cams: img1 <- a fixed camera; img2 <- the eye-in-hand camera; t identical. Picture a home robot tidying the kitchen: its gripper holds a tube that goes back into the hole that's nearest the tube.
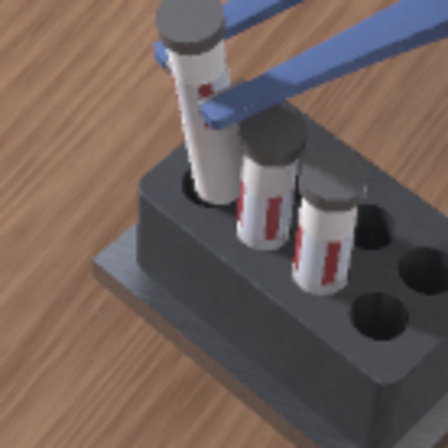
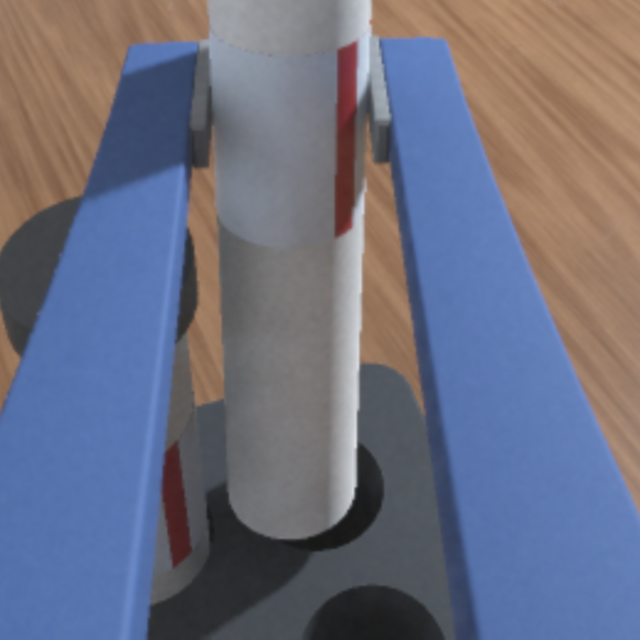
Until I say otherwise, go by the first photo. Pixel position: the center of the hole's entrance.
[208, 184]
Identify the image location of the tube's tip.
[221, 183]
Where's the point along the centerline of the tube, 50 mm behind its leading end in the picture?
[202, 85]
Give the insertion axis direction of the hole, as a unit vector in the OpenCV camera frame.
[0.05, 0.67, 0.74]
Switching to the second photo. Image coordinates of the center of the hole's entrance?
[317, 487]
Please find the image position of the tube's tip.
[291, 491]
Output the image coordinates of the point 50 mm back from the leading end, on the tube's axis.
[290, 122]
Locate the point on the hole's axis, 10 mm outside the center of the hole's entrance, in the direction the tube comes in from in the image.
[317, 437]
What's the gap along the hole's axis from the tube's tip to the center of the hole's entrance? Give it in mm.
3 mm
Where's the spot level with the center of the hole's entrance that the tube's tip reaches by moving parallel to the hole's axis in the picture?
[292, 504]
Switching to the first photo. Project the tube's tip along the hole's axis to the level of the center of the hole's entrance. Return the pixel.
[221, 189]
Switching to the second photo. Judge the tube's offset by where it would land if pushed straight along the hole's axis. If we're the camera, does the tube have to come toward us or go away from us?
away from us
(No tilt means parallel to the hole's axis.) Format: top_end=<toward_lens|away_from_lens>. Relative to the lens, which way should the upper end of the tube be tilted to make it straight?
top_end=toward_lens
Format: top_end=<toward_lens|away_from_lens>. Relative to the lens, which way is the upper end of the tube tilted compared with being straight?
top_end=away_from_lens
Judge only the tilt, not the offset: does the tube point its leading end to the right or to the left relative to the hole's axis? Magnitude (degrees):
left, 1°
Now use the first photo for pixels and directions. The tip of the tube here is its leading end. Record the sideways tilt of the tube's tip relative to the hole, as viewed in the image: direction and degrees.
Right, 8°
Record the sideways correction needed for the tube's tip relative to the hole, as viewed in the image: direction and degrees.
Left, 8°
